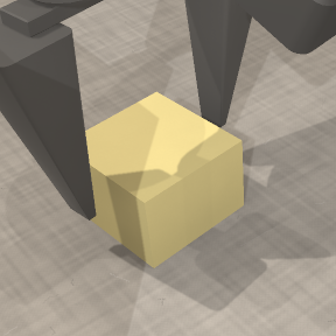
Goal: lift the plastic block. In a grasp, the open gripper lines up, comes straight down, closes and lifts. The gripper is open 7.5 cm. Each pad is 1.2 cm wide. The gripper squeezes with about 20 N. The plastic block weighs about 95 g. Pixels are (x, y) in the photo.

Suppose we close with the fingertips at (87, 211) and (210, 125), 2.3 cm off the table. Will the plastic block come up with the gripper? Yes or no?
Yes
